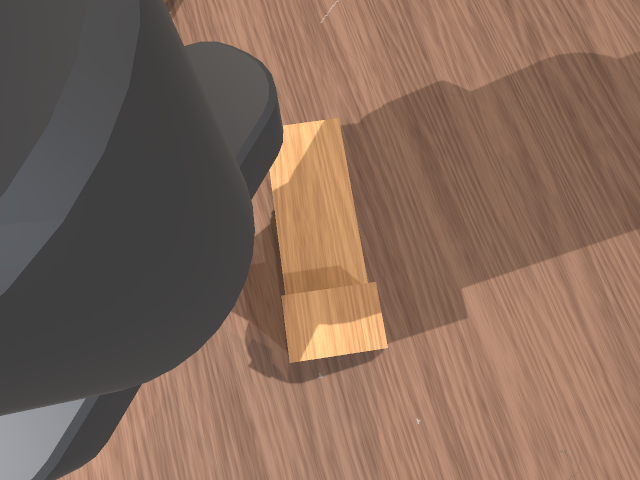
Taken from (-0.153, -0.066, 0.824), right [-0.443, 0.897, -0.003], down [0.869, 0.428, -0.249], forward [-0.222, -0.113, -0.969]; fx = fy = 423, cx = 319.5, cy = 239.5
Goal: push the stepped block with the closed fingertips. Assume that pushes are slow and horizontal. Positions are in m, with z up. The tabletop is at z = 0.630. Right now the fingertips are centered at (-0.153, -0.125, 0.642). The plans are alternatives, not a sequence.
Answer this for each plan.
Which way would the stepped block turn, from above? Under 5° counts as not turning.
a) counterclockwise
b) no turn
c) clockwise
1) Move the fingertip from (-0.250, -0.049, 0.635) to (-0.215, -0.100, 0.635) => a
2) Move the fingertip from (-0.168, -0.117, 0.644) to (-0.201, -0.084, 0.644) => c
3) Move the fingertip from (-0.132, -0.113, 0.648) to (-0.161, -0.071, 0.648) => a
